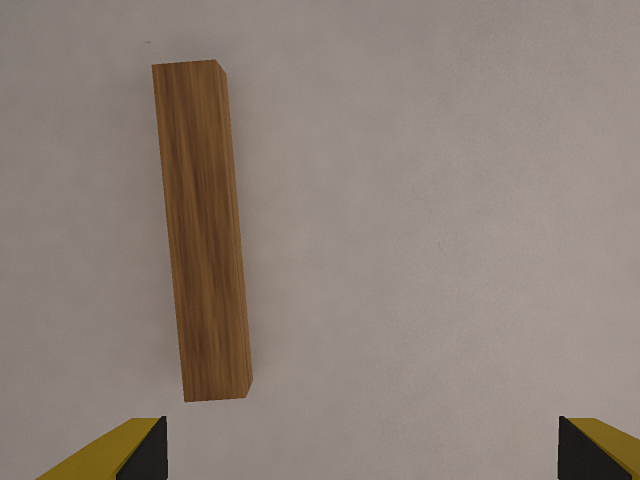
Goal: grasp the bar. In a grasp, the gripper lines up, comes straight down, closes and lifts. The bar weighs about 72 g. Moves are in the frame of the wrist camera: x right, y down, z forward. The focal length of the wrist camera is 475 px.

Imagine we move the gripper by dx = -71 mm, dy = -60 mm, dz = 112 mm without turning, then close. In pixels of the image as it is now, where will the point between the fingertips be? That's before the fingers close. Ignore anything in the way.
(204, 234)

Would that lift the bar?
Yes

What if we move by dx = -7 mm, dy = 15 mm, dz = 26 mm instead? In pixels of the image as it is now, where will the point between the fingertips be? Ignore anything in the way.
(334, 455)
